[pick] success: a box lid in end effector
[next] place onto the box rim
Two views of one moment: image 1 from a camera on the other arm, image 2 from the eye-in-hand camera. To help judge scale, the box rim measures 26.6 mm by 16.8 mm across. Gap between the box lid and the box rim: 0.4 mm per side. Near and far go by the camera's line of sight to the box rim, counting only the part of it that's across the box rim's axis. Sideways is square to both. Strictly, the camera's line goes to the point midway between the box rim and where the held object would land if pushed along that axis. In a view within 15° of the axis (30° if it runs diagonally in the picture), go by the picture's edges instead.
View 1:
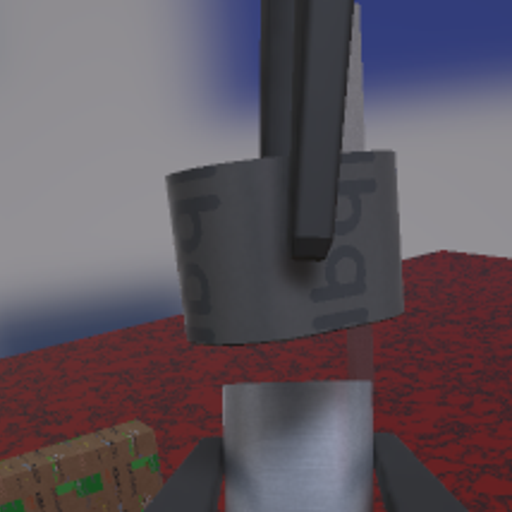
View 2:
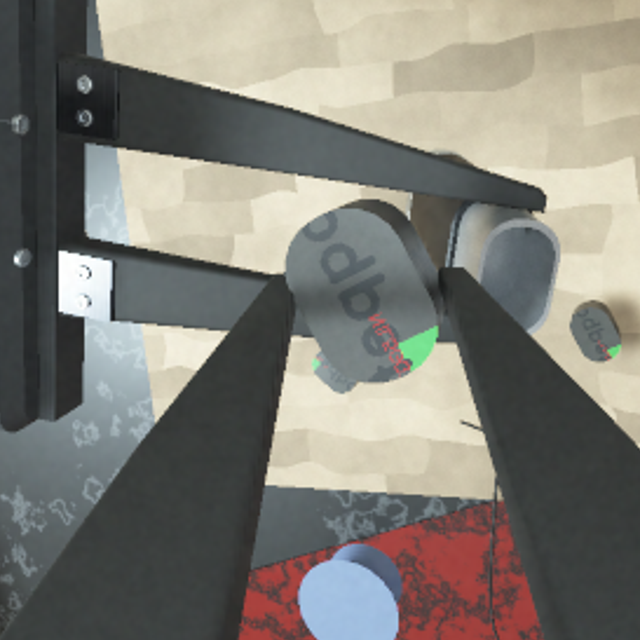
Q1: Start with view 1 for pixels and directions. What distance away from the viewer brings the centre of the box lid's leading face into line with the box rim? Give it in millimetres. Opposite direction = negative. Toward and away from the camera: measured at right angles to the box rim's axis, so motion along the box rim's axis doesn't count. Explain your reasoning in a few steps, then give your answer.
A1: View 1: leading end at (297,326), box rim at (296,384)
View 2: leading end at (378,276), box rim at (516,281)
Let g be the gap along the axis, d the offset away from view 1's camera, and s the offset to the right in view 1
s ≈ 0.3 mm
In view 1 it looks 8.1 mm out along the axis: 1.0 g - 0.06 d = 8.1
In view 2 it looks -18.3 mm out along the axis: 0.38 g + 0.7 d + 0.6 s = -18.3
Solving: g = 6.3 mm, d = -29.8 mm
Answer: +29.8

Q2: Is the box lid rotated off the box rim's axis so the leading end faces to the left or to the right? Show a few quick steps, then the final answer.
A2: Leading end at (297,326)
20 mm back along its center line: (282,173)
If it were straight, that would be at (294,180)
The difference has a component of 11.0 px to the left
At about 7.41 px/mm, that's 11.0 / 7.41 = 1.5 mm
Its tail end leans asin(1.5 / 20) = 4° that way, so its leading end points to the right
Answer: Right

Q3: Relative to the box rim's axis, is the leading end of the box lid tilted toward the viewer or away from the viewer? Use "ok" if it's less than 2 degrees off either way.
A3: Away

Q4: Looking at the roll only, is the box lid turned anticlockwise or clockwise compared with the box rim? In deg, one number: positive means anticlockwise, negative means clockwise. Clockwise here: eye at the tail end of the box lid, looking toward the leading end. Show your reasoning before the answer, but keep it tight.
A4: Across its leading end, its midline runs from (199,345) to (381,309)
Matched to the box rim, that would run from (185,338) to (411,313)
So it's rolled about 35° anticlockwise
Answer: +35

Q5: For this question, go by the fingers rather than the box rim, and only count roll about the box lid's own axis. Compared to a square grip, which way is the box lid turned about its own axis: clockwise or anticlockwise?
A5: Anticlockwise
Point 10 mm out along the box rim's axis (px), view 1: (295,327)
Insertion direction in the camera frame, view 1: [0.02, 1.00, 0.04]
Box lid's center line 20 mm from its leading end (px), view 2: (361,296)
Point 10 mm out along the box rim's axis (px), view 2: (529,295)
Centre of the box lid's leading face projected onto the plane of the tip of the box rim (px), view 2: (376,267)
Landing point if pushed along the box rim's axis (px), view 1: (298,372)

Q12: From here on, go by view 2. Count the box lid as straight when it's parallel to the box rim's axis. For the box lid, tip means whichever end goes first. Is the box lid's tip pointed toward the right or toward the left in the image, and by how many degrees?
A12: Toward the right, 8°

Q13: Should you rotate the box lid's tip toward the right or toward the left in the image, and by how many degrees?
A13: Toward the left, 8°
